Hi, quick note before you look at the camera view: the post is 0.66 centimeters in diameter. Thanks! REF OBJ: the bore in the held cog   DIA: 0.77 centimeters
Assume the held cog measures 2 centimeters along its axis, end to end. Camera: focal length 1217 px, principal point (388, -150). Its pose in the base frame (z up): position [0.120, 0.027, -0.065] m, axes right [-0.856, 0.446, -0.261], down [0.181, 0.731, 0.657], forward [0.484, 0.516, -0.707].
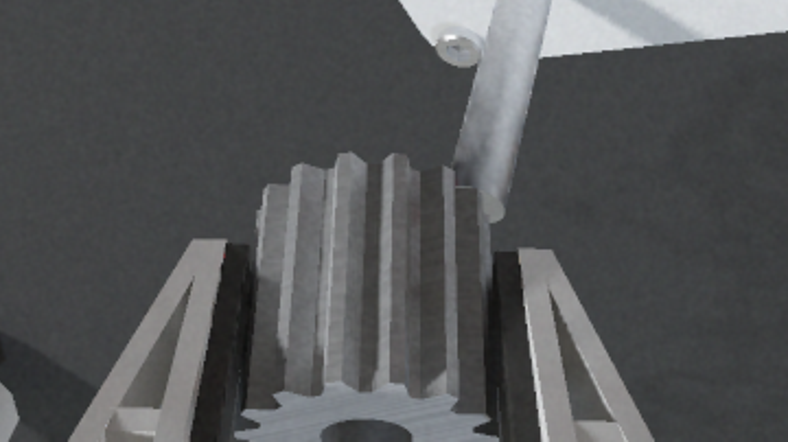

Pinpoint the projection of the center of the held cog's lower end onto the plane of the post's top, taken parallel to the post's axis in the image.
(398, 133)
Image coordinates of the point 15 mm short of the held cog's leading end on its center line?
(368, 374)
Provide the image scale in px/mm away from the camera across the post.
5.1
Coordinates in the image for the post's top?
(473, 205)
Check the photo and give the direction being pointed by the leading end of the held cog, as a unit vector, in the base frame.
[0.21, -0.12, -0.97]
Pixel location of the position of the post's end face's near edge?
(479, 189)
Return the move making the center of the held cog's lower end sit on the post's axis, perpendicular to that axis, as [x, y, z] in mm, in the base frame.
[-2.6, 12.6, 0.0]
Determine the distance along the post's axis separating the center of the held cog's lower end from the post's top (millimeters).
9.5
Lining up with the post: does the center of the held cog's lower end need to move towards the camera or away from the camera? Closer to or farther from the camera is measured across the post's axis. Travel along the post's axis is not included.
away
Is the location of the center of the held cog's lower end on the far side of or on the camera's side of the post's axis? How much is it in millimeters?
8.9 mm to the camera's side
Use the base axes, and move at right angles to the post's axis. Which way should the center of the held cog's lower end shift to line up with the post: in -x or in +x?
-x
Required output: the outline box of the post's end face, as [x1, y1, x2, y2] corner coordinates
[443, 186, 504, 223]
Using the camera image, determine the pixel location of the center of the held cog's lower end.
(373, 215)
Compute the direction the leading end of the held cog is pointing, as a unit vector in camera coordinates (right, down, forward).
[0.02, -0.69, 0.73]
